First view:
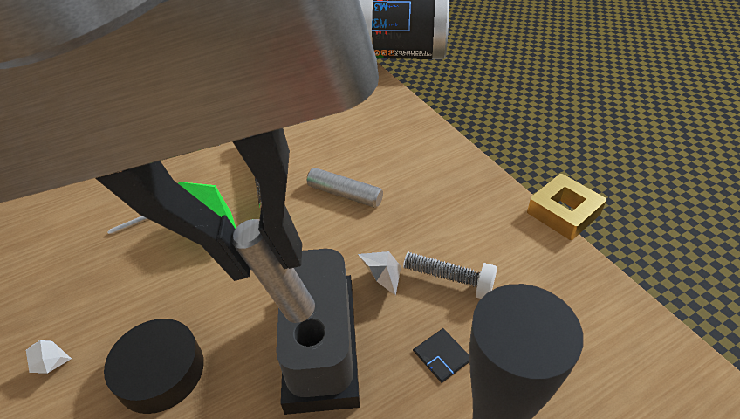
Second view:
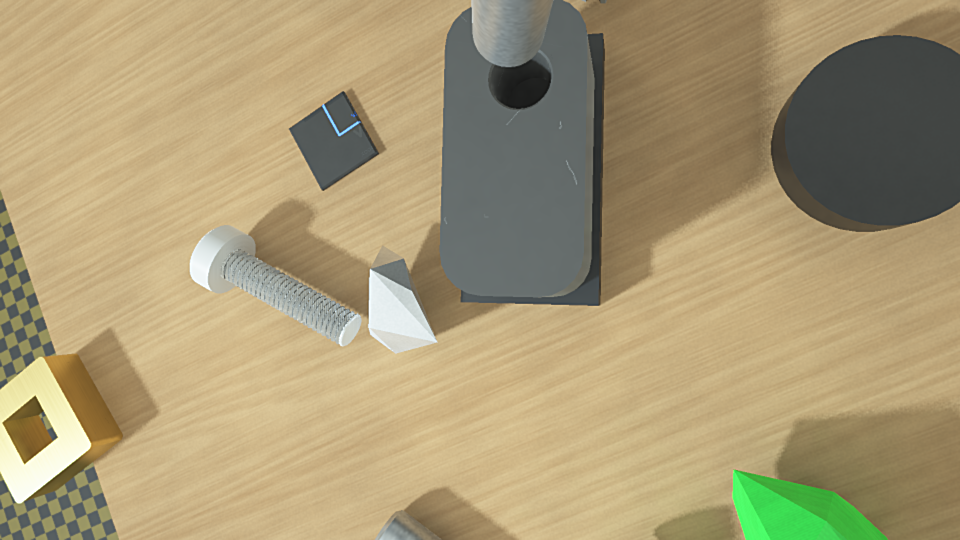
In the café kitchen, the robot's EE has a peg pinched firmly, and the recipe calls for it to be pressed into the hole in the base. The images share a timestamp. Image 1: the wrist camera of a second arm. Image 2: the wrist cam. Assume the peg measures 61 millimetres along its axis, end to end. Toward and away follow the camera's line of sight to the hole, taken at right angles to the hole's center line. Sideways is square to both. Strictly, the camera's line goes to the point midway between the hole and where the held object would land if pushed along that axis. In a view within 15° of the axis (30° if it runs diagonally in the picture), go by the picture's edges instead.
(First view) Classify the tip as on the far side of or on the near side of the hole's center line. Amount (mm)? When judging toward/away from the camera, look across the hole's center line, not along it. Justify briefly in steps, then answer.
The first view: tip at [300, 310], hole at [309, 332]
The second view: tip at [508, 33], hole at [520, 77]
Let g be the gap along the axis, d the offset away from the first view's camera, and s the offset to the right in the first view
s ≈ -1.6 mm
In the first view it looks 11.3 mm out along the axis: 0.53 g + 0.85 d = 11.3
In the second view it looks 9.5 mm out along the axis: 0.36 g - 0.9 d + 0.25 s = 9.5
Solving: g = 23.7 mm, d = -1.5 mm
Answer: 1.5 mm to the near side
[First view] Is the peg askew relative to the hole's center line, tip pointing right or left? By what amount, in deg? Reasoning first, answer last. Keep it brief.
Tip at [300, 310]
50 mm back along its center line: [258, 247]
If it were straight, that would be at [285, 244]
The difference has a component of 26.4 px left
At about 2.4 px/mm, that's 26.4 / 2.4 = 11.0 mm
Its tail end leans asin(11.0 / 50) = 13° that way, so its tip points right
Answer: 13° right
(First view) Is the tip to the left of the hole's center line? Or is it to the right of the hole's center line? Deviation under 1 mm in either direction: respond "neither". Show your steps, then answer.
Tip at [300, 310], hole at [309, 332]
Gap along the axis ≈ 23.8 mm
Pushed straight in, it lands at [307, 335]
Its miss has a component of 3.0 px left
Scale that way ≈ 1.93 px/mm
Offset = 3.0 / 1.93 = 1.6 mm
Answer: left
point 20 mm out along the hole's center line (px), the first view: [304, 311]
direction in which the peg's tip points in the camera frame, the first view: [0.27, 0.67, 0.70]
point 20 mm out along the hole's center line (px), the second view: [505, 48]
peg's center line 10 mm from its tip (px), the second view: [510, 15]
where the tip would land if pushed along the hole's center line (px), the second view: [525, 70]
